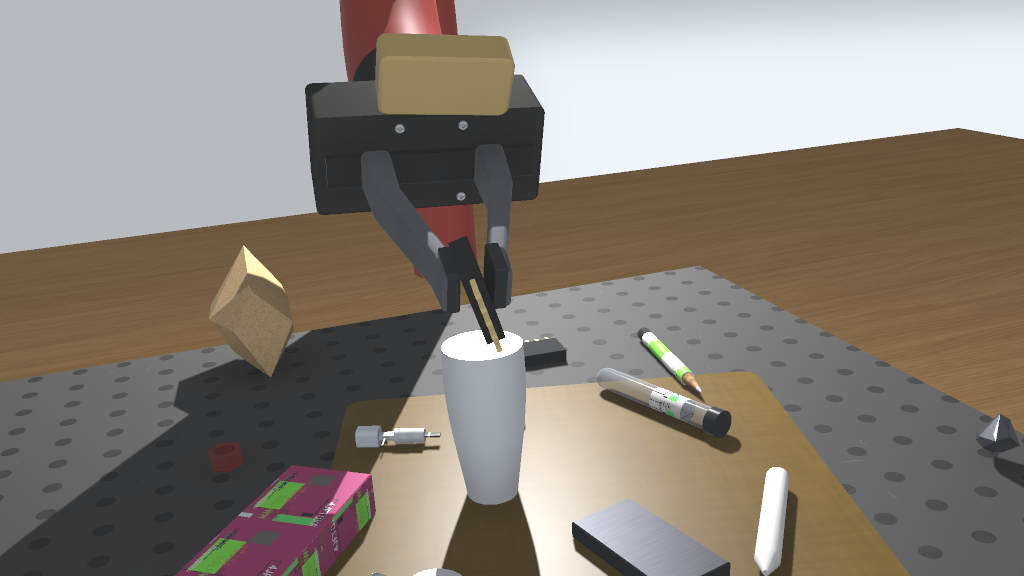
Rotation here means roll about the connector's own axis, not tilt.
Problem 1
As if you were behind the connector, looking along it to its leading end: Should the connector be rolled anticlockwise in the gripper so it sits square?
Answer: Yes
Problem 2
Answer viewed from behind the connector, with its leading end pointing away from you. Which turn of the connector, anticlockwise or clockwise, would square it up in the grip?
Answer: Anticlockwise
